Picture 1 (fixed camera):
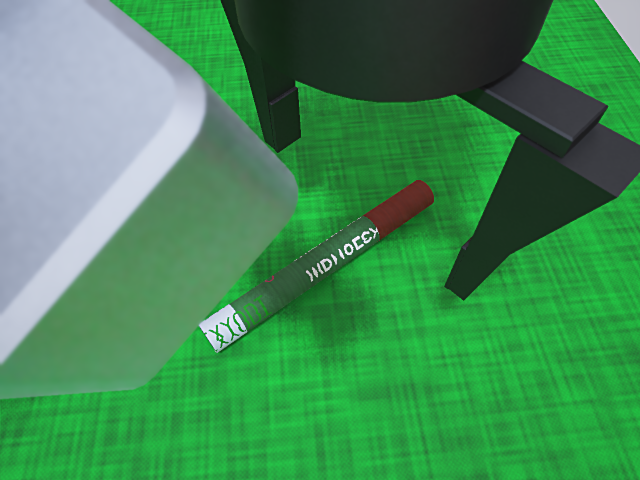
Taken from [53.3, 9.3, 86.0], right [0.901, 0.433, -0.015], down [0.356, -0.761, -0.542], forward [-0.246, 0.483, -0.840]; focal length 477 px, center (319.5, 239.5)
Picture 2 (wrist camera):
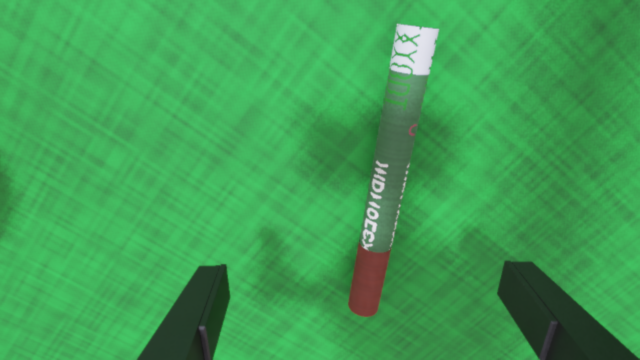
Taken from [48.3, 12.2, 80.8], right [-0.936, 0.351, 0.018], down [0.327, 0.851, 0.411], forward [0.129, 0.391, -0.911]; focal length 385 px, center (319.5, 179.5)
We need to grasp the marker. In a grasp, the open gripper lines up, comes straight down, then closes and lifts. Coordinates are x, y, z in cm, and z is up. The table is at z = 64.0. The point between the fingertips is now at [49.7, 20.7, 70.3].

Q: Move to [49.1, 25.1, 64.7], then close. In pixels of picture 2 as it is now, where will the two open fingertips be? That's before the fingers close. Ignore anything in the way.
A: [299, 270] and [477, 268]

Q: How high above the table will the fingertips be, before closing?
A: 0.7 cm

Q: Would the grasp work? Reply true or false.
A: true

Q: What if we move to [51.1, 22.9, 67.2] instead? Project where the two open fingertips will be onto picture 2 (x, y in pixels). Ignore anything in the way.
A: [235, 282] and [443, 279]

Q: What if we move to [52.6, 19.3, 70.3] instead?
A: [129, 275] and [405, 271]

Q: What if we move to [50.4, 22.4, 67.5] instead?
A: [244, 272] and [460, 270]

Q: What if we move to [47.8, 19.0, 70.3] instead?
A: [258, 222] and [549, 219]

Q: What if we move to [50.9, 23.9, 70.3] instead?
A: [238, 354] and [483, 350]

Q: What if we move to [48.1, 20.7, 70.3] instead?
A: [272, 266] and [547, 262]

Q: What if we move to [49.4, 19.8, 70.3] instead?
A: [225, 257] and [504, 253]
